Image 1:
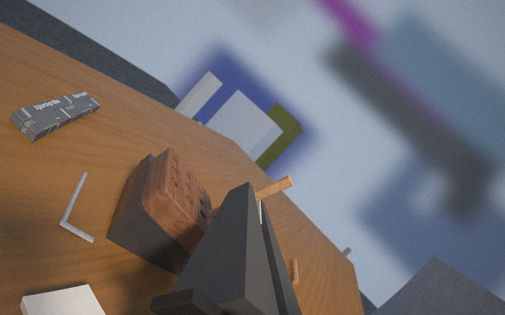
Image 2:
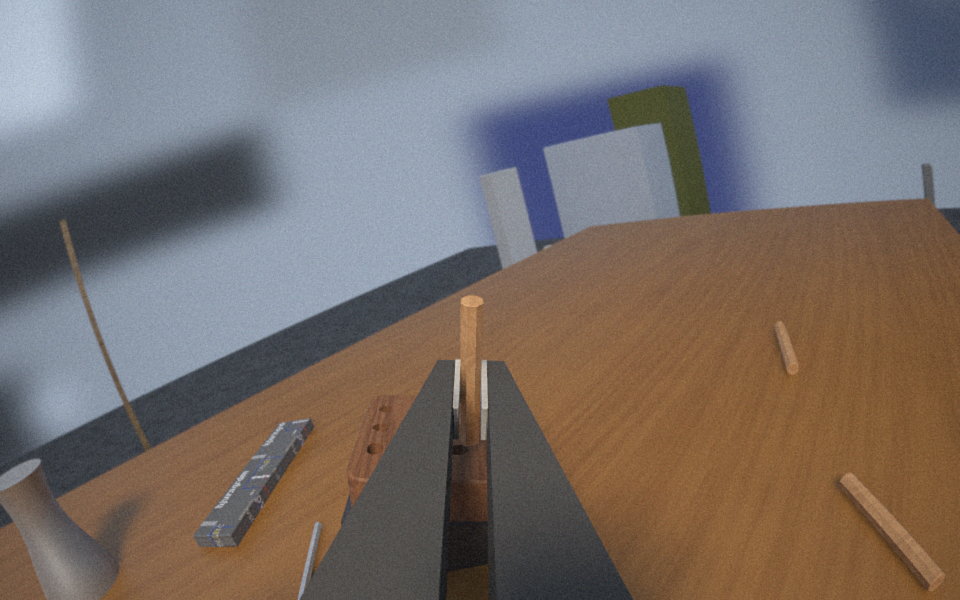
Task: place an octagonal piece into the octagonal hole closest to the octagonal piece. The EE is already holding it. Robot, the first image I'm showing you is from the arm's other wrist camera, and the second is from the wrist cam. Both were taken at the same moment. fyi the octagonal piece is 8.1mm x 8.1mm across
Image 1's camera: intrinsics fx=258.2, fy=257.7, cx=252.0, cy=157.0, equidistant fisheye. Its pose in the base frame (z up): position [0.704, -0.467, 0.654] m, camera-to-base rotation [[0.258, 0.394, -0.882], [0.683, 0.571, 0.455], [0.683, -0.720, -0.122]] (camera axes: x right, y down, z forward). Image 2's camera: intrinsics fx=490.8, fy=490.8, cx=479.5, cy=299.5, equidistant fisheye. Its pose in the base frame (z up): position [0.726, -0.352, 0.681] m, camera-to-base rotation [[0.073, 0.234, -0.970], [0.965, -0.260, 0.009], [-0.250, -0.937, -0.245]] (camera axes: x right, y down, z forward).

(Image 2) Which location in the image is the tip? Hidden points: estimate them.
(469, 440)
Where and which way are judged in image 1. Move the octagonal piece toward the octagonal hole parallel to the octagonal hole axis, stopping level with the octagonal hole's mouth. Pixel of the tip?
(206, 218)
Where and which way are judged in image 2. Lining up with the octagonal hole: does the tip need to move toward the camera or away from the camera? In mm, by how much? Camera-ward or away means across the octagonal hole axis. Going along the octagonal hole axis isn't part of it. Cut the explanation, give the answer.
toward, 1.1 mm
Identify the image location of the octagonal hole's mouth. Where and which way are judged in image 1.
(203, 215)
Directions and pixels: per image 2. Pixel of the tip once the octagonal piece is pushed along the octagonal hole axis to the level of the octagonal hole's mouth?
(469, 448)
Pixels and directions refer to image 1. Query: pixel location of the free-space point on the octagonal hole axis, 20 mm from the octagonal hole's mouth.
(224, 202)
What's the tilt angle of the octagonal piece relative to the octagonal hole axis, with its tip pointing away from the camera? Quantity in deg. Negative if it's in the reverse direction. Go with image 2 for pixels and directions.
14
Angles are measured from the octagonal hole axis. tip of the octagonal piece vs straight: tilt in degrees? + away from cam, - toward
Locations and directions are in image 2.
+14°
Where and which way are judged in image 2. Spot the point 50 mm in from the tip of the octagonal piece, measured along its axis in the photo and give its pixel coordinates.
(471, 347)
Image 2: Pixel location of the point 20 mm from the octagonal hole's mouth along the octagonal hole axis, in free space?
(458, 410)
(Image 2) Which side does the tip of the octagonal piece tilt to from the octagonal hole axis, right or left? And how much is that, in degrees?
0°
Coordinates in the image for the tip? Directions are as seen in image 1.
(211, 215)
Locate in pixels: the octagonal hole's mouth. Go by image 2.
(458, 449)
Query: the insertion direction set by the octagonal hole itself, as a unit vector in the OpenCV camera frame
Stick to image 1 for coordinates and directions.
[-0.84, 0.54, 0.00]
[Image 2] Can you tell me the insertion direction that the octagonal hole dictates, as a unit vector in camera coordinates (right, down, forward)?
[-0.02, 0.97, 0.24]
